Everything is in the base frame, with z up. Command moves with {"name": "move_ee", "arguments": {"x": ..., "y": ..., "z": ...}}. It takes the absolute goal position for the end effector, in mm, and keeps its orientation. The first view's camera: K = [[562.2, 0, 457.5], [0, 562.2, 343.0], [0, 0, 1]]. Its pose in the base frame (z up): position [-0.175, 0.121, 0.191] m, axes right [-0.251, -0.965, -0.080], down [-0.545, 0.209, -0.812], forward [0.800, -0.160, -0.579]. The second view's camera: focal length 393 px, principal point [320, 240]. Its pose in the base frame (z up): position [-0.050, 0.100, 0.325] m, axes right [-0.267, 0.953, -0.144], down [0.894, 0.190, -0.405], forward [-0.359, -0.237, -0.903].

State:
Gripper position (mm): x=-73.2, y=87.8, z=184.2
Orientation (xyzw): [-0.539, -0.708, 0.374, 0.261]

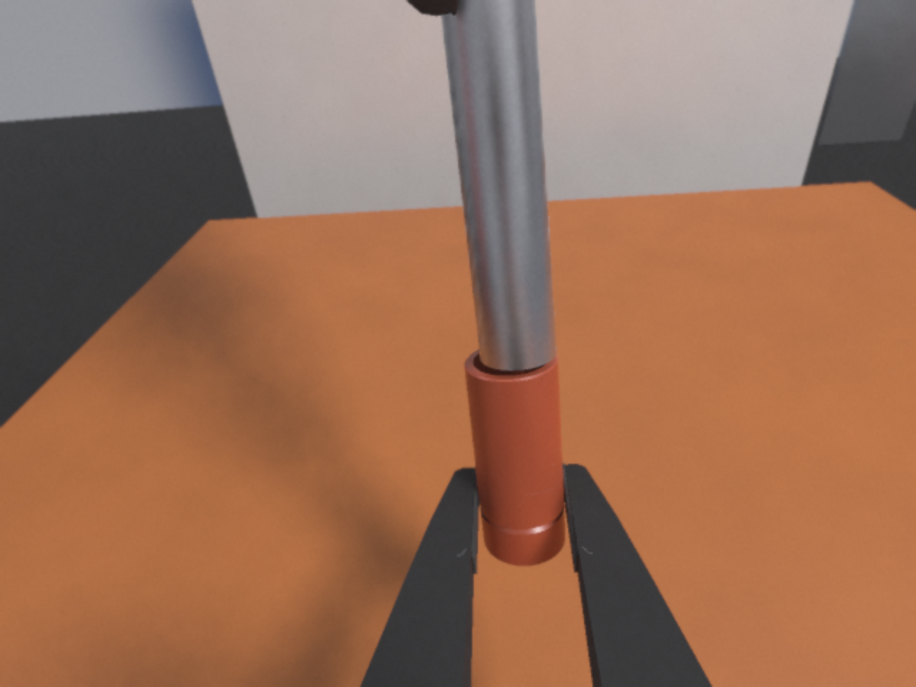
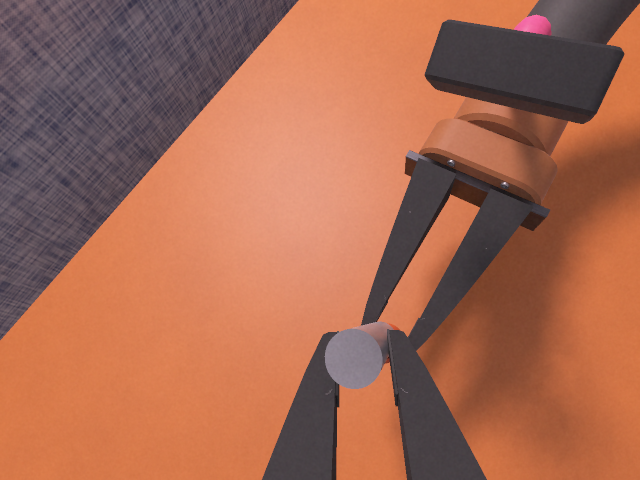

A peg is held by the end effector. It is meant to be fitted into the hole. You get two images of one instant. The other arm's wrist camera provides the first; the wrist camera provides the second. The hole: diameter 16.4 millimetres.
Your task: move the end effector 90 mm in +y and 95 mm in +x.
{"name": "move_ee", "arguments": {"x": 21.8, "y": 177.8, "z": 184.2}}
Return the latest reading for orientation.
[-0.539, -0.708, 0.374, 0.261]
